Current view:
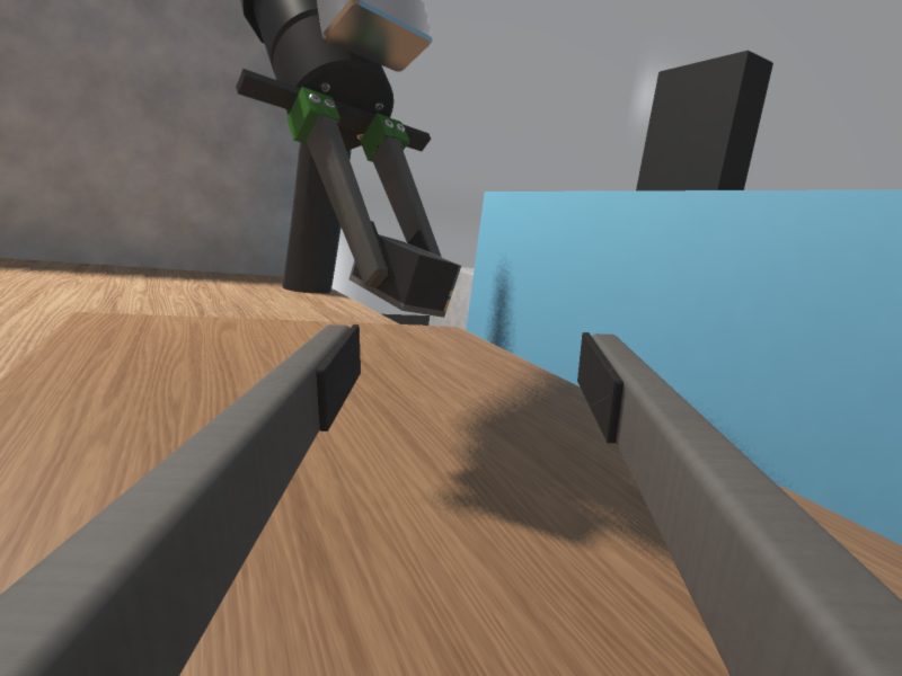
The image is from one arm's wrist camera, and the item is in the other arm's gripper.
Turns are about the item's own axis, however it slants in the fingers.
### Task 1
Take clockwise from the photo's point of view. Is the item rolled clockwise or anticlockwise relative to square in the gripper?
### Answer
Clockwise
